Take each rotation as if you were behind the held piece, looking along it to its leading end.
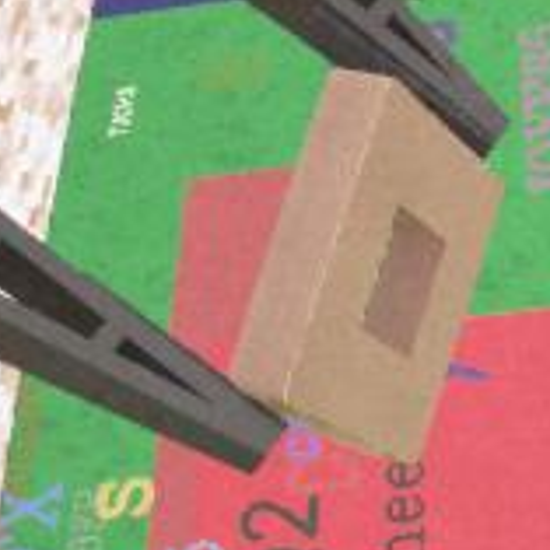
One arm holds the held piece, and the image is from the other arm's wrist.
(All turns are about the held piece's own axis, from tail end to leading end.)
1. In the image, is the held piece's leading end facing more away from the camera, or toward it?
Toward
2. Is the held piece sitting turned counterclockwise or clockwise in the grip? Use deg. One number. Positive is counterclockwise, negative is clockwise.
-29
